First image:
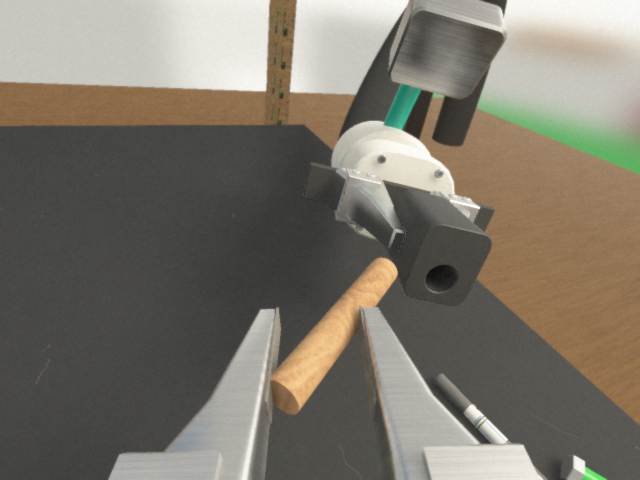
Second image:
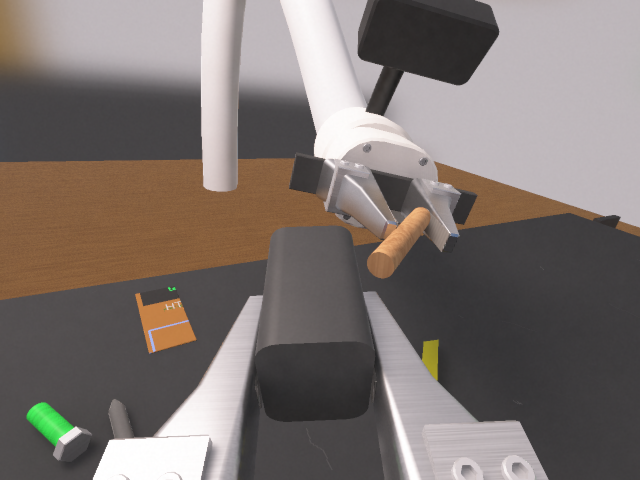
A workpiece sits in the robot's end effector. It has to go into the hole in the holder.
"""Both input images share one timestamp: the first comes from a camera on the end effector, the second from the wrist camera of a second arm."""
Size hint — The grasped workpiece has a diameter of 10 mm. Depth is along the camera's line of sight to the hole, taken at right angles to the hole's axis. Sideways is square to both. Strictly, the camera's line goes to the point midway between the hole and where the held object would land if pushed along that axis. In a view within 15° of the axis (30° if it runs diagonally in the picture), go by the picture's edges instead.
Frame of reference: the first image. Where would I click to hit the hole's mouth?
(441, 279)
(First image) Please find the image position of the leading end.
(383, 270)
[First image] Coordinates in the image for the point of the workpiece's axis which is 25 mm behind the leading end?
(351, 310)
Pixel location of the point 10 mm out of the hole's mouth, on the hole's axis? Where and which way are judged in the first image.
(451, 294)
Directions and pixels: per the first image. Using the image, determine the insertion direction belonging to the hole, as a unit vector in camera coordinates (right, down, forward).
[-0.01, -0.41, 0.91]
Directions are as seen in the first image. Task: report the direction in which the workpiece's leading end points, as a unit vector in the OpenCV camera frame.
[0.53, -0.42, 0.73]
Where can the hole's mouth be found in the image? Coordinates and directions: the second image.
(312, 276)
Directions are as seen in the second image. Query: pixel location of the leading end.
(380, 265)
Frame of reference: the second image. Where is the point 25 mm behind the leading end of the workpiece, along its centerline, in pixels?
(400, 241)
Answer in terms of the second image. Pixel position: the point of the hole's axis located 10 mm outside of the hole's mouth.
(312, 258)
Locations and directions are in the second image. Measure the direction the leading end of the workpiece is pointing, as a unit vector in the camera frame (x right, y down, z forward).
[-0.48, 0.34, -0.81]
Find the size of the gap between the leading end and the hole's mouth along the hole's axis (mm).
4.0 mm
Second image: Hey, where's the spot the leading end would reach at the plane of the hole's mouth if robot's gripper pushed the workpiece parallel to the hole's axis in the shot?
(382, 273)
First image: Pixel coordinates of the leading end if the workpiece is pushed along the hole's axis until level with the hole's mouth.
(381, 264)
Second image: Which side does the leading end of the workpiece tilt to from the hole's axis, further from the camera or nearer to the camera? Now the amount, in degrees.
Nearer, 19°
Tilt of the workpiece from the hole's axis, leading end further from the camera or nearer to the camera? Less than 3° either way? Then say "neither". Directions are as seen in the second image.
Nearer
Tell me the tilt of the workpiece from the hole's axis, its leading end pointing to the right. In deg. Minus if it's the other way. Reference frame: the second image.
-28
